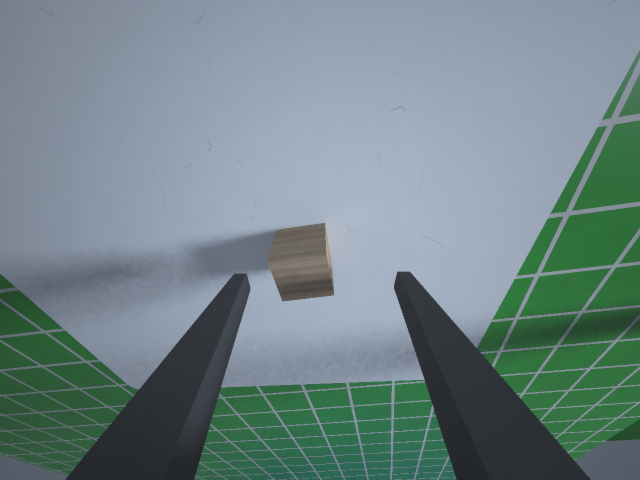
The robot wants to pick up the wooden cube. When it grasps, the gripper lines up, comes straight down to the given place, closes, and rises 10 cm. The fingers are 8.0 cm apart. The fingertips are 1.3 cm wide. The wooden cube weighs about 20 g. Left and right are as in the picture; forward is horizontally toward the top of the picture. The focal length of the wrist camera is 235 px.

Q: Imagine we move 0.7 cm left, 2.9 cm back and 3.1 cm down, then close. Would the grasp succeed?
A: No.

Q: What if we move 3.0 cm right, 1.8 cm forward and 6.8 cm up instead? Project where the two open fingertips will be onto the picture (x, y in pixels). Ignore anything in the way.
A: [287, 412] and [591, 410]

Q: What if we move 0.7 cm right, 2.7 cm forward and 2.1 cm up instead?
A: [241, 268] and [439, 266]

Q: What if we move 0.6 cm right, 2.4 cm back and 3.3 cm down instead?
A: [274, 271] and [385, 270]

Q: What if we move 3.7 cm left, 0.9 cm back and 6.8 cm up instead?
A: [88, 447] and [332, 445]
